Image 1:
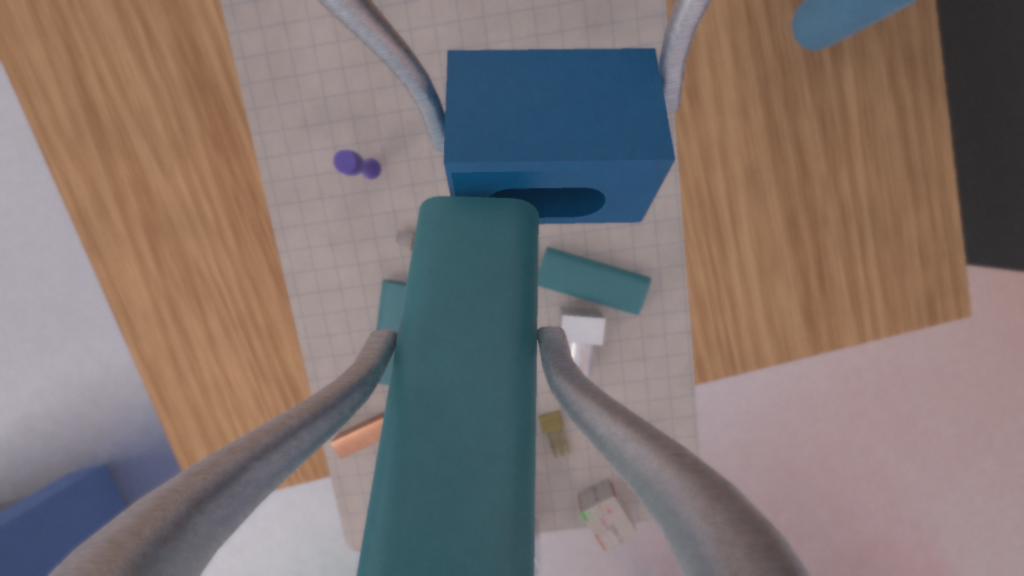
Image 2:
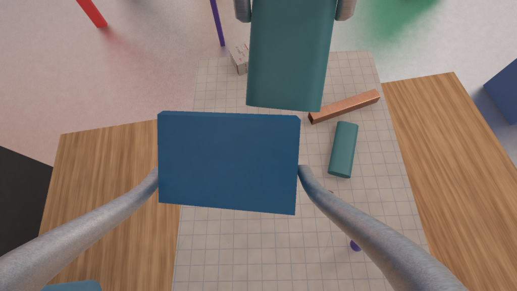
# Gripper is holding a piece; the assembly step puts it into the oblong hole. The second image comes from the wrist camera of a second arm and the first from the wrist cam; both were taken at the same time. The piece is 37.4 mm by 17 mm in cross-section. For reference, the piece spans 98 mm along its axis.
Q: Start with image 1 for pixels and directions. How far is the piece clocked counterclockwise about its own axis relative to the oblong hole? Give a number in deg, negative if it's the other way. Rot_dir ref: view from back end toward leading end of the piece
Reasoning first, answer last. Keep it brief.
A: Across its leading end, its midline runs from (420,213) to (538,217)
Matched to the oblong hole, that would run from (420,213) to (538,217)
So it's rolled about 0°
Answer: 0

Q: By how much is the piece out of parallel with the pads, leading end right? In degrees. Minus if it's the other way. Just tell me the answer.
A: 4

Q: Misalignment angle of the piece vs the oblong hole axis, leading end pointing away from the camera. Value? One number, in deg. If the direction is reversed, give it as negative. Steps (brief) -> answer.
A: If it were straight, the piece would be seen about 59° from end-on
It's seen about 51° from end-on
Its back end leans 59 - 51 = 8° closer to the camera, so its leading end points farther from the camera
Answer: 8

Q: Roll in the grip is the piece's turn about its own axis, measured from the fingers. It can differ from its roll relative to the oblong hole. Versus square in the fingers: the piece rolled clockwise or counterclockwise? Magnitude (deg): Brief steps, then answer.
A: Across its leading end, its midline runs from (420,213) to (538,217)
Square in the fingers, that would run from (420,213) to (538,217)
So it's rolled about 0°
Answer: 0°

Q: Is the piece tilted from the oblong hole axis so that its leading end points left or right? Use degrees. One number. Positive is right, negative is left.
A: 3

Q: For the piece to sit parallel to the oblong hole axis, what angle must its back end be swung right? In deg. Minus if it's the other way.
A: 3

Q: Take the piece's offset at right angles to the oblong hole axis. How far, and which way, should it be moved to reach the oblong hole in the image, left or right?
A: 21.1 mm right

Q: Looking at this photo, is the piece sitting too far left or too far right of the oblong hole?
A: It's sitting too far left.
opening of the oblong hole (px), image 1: (545,203)
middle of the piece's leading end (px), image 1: (479,215)
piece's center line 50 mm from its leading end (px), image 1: (465,366)
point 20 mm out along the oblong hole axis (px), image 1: (549,260)
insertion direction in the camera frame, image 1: [-0.02, -0.93, 0.36]
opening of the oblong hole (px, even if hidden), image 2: (241,114)
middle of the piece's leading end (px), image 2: (282,107)
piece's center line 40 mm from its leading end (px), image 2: (291,19)
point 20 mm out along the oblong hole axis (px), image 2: (242,74)
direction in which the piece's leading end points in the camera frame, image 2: [-0.08, 0.96, 0.27]
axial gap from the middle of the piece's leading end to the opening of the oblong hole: 3.9 mm
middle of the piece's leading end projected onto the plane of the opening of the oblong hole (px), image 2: (281,115)
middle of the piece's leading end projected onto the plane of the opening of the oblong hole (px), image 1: (479,204)

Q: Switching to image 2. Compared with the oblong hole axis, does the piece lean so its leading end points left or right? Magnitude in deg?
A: left, 3°

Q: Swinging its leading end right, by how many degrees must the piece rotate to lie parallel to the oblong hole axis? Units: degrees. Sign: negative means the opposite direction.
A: 3
